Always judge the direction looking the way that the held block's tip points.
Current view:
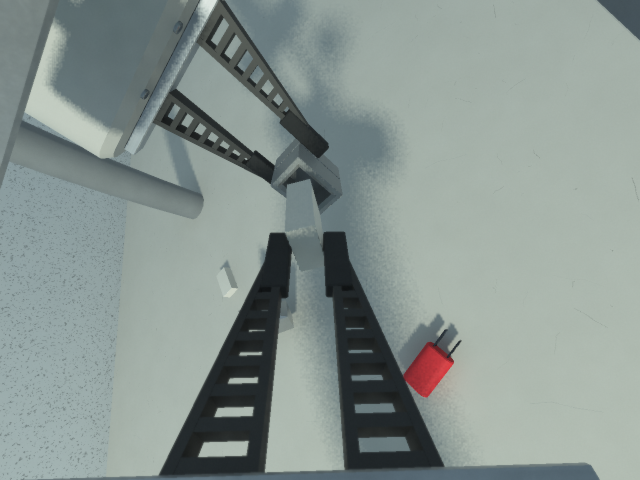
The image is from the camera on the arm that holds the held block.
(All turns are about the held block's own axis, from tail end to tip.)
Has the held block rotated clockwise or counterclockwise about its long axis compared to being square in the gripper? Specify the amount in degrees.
Counterclockwise, 13 deg
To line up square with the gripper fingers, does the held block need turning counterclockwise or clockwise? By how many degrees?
Clockwise, 13 deg
